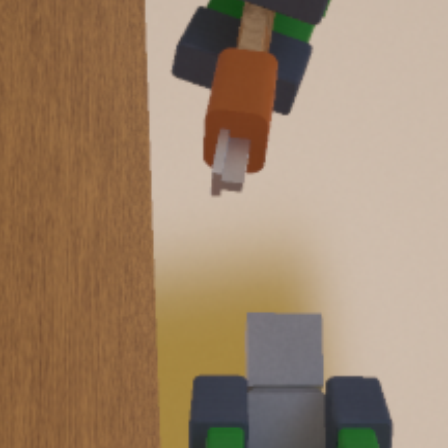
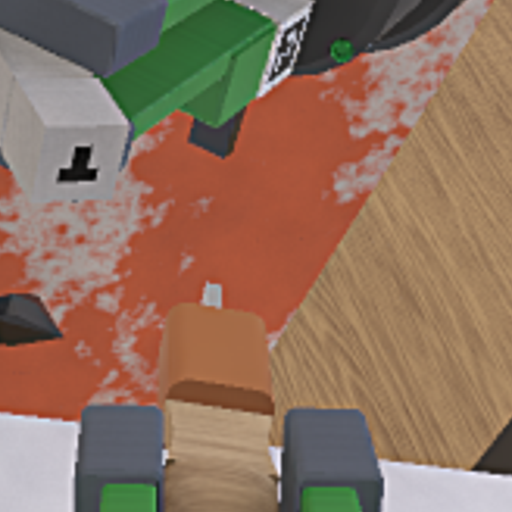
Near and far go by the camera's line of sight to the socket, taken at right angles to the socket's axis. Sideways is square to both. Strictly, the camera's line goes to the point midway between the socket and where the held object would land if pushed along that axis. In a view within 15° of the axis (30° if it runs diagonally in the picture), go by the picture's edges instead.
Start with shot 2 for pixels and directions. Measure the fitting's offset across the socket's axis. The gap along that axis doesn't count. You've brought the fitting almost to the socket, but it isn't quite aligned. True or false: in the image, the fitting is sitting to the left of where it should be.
False

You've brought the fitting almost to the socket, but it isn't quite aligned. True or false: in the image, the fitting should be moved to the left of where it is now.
True

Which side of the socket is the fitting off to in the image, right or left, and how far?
Right, 4.9 mm

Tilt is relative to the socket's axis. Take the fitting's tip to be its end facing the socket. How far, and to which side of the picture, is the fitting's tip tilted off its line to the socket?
14.9° to the right

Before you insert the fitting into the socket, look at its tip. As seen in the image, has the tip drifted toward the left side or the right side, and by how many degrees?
The right side, 14.9 degrees

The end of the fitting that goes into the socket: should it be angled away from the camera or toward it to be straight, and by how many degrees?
Toward the camera, 22.2°

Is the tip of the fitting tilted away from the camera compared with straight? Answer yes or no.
yes

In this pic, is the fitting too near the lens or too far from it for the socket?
Too far

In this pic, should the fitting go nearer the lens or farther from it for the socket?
Nearer
